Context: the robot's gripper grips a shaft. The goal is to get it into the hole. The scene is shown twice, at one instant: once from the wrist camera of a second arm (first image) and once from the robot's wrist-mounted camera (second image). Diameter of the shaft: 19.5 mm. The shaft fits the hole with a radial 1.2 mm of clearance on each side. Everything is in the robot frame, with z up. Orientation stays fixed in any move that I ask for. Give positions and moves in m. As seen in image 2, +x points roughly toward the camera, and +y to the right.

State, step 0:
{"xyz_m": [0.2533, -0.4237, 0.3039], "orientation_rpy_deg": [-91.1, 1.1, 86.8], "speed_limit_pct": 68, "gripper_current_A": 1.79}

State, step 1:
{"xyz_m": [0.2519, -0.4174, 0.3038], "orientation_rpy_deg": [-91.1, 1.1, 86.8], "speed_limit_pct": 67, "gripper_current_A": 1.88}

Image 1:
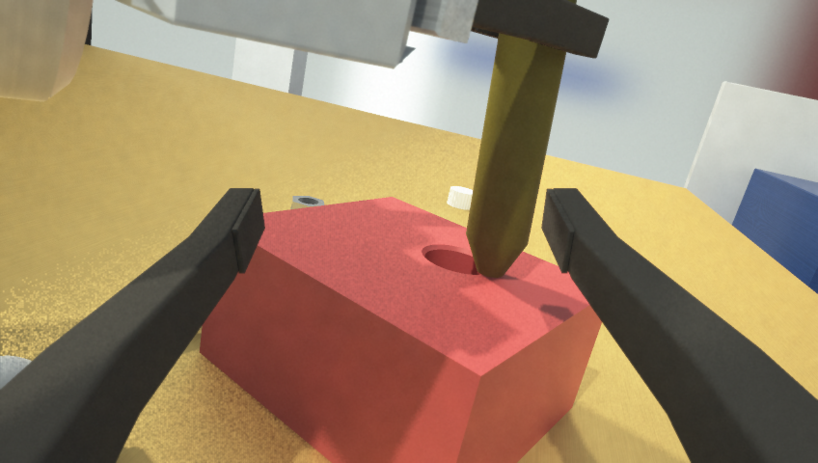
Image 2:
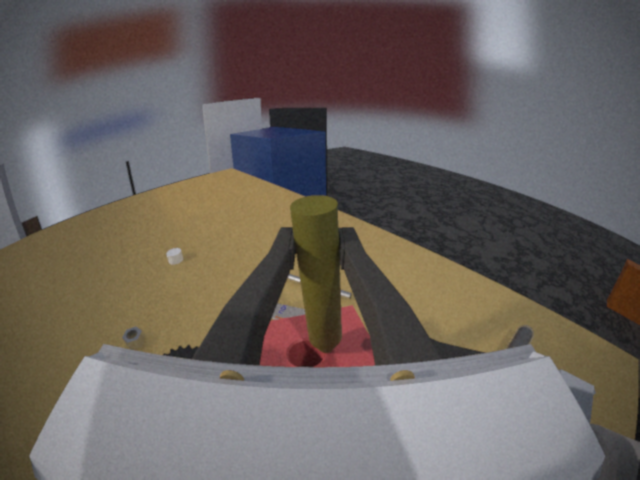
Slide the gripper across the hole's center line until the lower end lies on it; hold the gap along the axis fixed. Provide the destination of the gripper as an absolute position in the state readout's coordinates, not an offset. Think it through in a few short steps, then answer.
Now at [0.2519, -0.4174, 0.3038]
Move by [0.0025, -0.0125, 0.0000]
x: 0.2519 + 0.0025 = 0.2544
y: -0.4174 - 0.0125 = -0.4299
z: 0.3038 + 0.0000 = 0.3038
Answer: [0.2544, -0.4299, 0.3038]

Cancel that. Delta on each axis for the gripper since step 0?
[-0.0014, 0.0063, -0.0001]
